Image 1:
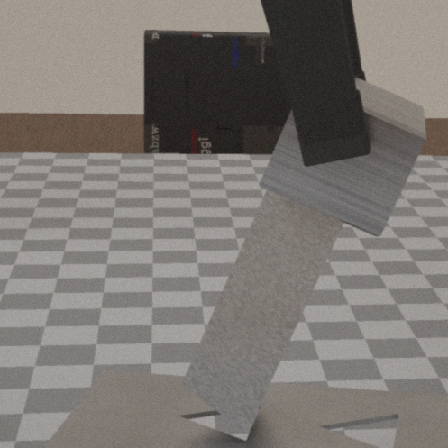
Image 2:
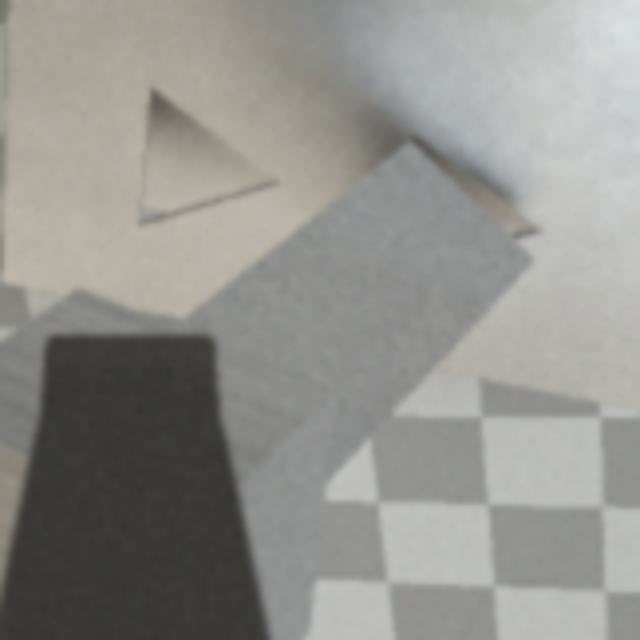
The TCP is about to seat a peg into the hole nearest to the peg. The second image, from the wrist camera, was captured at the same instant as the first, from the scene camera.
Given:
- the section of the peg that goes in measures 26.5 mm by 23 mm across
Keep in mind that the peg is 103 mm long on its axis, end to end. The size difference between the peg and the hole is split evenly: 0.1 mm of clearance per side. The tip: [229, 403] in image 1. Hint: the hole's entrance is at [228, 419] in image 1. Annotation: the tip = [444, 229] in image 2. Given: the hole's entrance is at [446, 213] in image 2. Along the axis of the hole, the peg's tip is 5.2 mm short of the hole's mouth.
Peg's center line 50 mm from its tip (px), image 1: [293, 260]
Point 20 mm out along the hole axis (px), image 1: [229, 357]
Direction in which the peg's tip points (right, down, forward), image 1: [-0.41, 0.88, 0.26]
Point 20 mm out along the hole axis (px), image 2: [438, 279]
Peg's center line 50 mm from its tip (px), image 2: [287, 374]
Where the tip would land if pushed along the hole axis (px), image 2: [446, 213]
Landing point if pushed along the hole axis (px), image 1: [228, 419]

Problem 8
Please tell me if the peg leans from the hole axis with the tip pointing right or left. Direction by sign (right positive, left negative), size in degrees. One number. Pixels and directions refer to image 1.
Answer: -21

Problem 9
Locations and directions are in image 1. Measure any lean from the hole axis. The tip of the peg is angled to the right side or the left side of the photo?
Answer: It is angled to the left side.

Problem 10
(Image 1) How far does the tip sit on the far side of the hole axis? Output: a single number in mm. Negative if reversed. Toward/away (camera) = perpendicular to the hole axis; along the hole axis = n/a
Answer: 0.0

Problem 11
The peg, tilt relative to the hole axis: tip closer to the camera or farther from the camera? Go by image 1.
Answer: Farther

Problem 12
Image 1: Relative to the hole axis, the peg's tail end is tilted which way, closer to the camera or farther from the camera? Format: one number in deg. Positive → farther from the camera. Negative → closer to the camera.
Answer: -6

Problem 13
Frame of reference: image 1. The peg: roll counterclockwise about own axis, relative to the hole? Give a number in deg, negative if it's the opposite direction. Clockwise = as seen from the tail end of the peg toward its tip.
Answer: 4
